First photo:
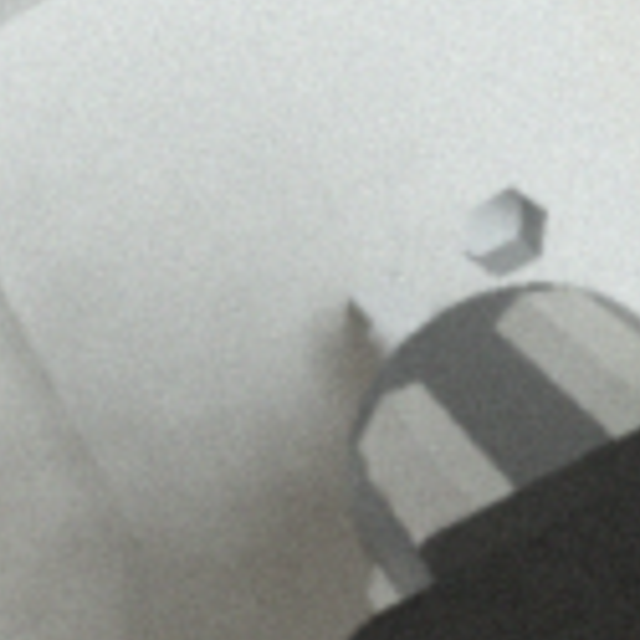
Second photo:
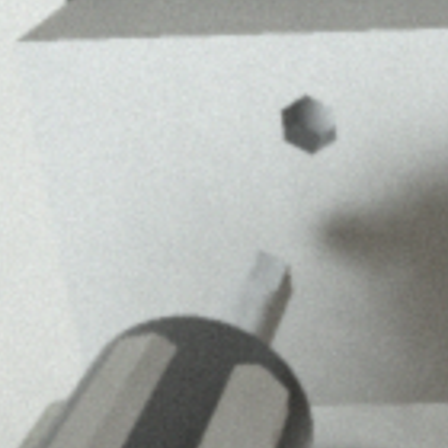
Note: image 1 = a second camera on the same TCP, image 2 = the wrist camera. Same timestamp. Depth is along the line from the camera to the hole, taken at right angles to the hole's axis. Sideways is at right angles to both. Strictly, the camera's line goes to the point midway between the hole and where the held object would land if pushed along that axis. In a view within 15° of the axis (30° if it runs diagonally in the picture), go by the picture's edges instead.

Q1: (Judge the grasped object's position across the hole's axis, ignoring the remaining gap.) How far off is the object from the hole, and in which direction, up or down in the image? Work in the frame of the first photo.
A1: 2.4 mm down
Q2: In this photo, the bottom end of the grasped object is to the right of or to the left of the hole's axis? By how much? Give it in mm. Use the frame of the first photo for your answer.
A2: 13.3 mm left
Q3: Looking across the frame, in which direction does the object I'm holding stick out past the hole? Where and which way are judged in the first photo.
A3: To the left.
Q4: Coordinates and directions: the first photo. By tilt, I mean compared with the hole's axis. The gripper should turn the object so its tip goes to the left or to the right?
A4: So the tip goes to the right.
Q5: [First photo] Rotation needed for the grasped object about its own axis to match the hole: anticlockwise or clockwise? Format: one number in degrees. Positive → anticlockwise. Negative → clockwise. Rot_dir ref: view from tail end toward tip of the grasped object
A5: -1.8
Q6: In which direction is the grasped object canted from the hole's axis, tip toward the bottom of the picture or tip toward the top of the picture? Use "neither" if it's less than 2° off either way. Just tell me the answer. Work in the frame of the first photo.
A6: neither
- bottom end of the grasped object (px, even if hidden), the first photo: (384, 315)
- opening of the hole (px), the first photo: (505, 233)
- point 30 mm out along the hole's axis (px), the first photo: (599, 321)
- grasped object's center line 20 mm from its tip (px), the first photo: (446, 381)
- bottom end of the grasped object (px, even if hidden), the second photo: (265, 277)
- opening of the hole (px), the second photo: (308, 125)
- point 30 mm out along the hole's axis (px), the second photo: (270, 207)
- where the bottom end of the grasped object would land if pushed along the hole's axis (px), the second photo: (287, 224)
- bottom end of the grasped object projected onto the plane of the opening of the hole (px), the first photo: (346, 263)
